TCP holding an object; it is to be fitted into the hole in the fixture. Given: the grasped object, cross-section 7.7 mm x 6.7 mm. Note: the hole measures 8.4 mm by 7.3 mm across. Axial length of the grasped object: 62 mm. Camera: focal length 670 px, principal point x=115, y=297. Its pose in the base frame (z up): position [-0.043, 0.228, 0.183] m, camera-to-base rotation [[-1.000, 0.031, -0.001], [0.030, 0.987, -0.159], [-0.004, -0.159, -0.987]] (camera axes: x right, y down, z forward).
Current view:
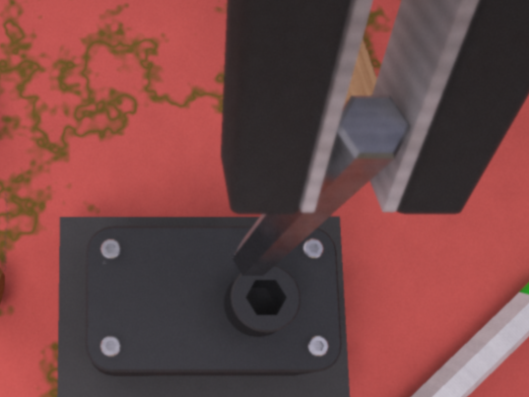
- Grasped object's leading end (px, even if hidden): x=251, y=258
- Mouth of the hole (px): x=266, y=297
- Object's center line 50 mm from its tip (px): x=336, y=165
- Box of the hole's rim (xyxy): [246, 279, 285, 315]
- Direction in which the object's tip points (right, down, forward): [0.00, 0.16, 0.99]
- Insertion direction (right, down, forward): [0.00, 0.16, 0.99]
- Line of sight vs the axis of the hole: 15°
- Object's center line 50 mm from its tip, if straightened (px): x=336, y=165
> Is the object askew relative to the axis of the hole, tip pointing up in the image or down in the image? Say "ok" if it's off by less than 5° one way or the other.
ok
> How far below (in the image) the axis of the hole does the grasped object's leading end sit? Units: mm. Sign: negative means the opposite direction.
-6
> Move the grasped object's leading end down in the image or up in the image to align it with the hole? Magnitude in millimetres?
Down, 6 mm
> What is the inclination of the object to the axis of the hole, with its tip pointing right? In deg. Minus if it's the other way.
0
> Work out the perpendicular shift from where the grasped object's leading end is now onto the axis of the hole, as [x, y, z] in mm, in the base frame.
[-4.6, 5.8, 0.0]
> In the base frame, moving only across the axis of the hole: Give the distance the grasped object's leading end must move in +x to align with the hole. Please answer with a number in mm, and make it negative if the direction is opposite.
-5
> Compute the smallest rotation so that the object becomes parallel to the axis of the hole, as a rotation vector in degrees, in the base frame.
[0, 0, 0]
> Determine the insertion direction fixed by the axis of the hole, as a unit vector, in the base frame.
[0.00, 0.00, -1.00]
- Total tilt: 0°
